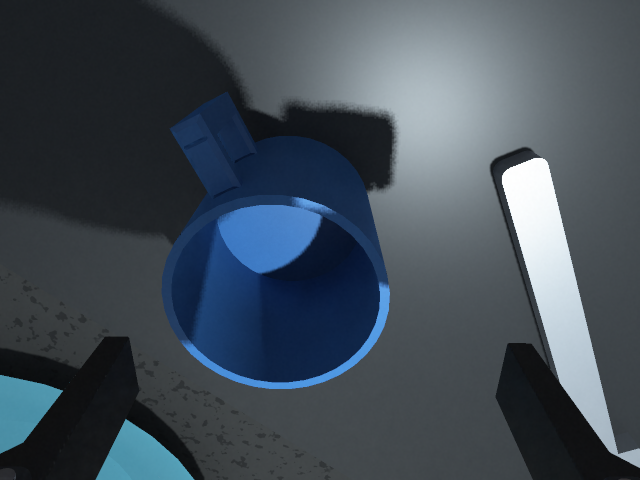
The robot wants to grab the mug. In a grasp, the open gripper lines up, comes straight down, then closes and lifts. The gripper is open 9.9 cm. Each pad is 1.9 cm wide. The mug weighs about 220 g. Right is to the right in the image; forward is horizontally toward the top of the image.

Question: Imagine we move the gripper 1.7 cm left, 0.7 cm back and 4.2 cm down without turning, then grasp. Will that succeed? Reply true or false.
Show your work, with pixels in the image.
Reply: Open fingertips: [131, 301] and [409, 305]
Their height above the table: 8.8 cm
Way in: clear.
Between the pads: nothing. They close 0.4 cm short of it.
Answer: false

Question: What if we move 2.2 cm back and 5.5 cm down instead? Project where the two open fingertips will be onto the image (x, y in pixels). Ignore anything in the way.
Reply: [193, 316] and [445, 320]

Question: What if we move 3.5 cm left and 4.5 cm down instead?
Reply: [81, 281] and [360, 285]

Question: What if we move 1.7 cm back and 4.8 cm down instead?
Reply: [187, 315] and [450, 319]
